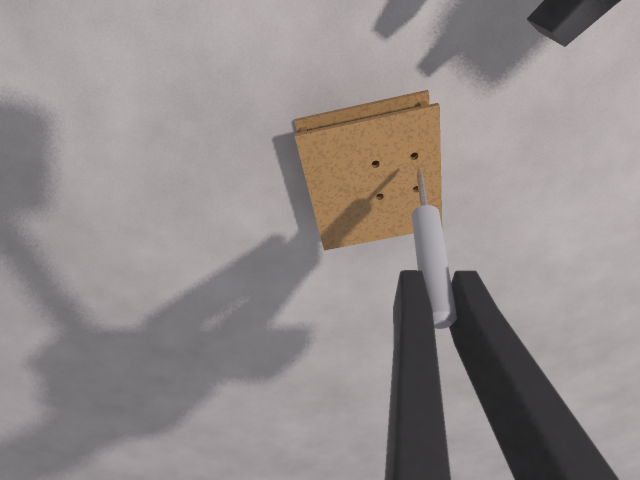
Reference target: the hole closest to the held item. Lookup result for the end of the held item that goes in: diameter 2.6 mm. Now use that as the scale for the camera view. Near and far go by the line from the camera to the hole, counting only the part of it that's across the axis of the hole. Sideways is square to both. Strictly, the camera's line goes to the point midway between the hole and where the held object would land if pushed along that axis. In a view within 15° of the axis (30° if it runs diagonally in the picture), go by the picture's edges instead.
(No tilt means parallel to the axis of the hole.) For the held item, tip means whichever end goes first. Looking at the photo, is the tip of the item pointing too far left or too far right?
It's pointing too far right.
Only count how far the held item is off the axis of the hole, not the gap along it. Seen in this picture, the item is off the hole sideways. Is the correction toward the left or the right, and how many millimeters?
Toward the right, 1 mm
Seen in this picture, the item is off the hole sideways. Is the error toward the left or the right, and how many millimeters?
Toward the left, 1 mm
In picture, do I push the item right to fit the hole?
Yes
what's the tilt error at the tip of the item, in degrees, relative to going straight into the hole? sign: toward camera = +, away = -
+10°
